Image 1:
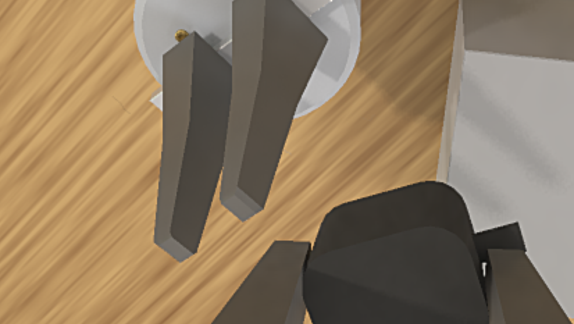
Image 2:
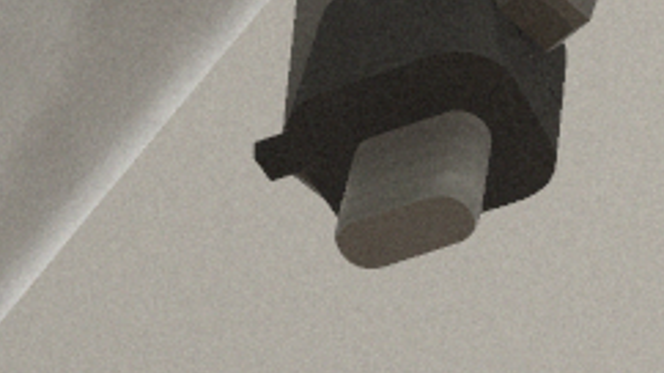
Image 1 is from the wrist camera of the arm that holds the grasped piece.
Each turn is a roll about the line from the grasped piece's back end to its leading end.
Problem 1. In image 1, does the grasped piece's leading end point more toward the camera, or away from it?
away
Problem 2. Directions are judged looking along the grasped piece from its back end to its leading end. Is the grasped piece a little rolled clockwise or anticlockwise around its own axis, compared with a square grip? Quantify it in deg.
anticlockwise, 19°
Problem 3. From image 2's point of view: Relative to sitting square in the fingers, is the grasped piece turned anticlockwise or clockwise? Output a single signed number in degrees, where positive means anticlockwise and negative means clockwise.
-19
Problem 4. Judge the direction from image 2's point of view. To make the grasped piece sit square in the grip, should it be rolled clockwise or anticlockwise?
anticlockwise
